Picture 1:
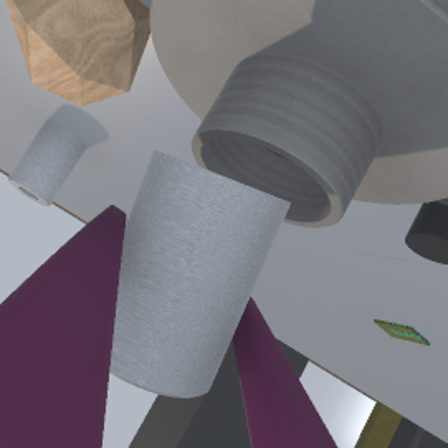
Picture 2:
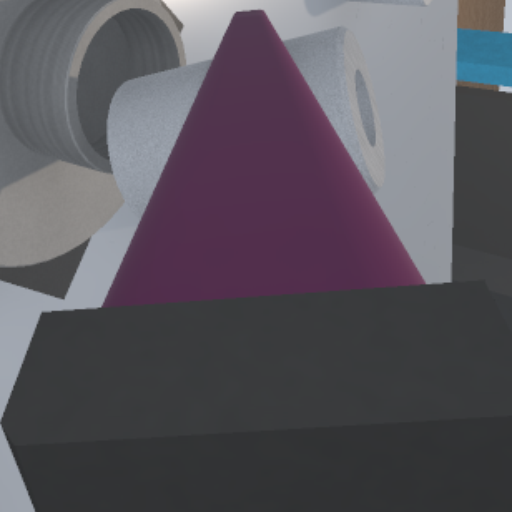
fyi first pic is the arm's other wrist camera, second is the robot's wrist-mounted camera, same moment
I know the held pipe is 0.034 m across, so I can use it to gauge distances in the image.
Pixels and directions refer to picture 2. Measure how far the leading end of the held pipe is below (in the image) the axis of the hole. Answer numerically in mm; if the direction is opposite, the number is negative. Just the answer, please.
14
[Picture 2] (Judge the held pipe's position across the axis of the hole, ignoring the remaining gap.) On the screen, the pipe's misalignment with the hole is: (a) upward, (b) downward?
(b) downward
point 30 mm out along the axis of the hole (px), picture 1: (205, 283)
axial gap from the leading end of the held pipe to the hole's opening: 8 mm
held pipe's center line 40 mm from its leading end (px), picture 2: (317, 117)
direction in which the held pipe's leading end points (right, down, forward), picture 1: [0.36, -0.91, -0.22]
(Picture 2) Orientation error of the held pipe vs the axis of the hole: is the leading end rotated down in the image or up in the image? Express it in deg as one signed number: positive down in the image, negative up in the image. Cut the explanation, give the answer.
21.8
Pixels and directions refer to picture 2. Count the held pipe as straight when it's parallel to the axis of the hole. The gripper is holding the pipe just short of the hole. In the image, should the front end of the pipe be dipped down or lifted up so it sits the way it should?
up
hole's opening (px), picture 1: (263, 182)
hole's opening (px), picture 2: (133, 86)
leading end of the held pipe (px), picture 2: (149, 151)
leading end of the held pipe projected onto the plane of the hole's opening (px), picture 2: (123, 145)
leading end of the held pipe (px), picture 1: (222, 175)
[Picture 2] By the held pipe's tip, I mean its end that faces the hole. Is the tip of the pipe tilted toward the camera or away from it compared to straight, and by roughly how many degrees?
Toward the camera, 7.5°
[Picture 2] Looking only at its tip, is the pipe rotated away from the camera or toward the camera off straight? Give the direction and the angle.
Toward the camera, 7.5°
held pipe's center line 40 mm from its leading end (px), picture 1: (160, 328)
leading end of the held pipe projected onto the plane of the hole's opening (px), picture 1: (238, 148)
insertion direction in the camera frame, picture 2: [-0.84, -0.17, 0.52]
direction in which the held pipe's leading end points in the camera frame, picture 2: [-0.91, 0.19, 0.37]
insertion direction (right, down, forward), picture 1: [0.50, -0.85, 0.15]
